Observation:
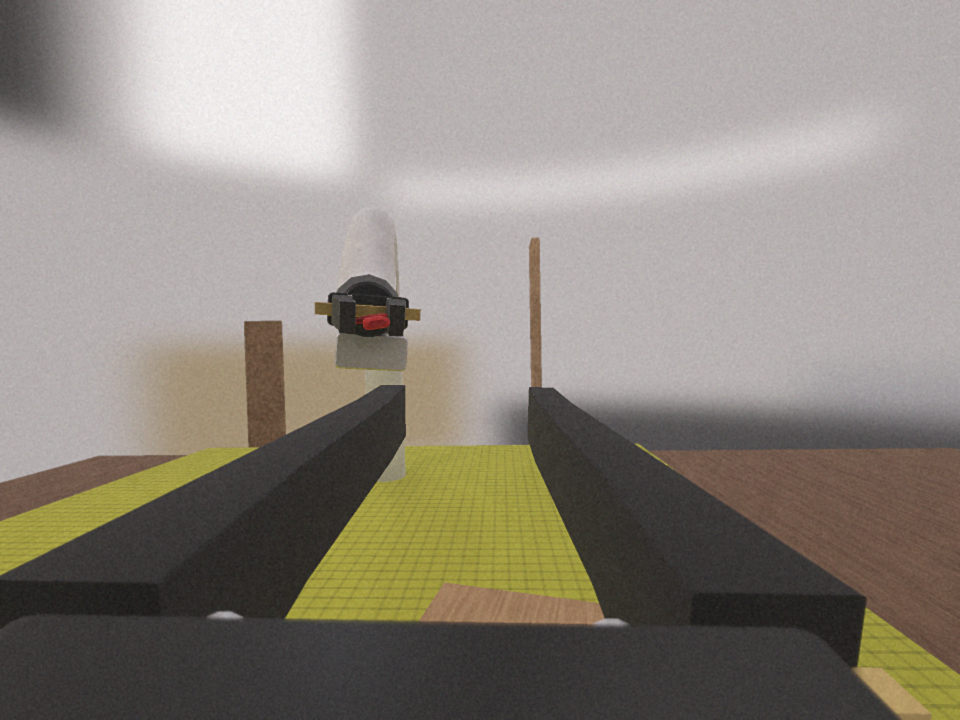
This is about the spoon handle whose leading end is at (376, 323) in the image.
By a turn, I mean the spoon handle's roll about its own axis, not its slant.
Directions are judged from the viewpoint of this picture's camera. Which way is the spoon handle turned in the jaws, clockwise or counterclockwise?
counterclockwise
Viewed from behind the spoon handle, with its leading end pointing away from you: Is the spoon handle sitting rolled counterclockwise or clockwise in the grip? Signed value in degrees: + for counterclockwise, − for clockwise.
-13
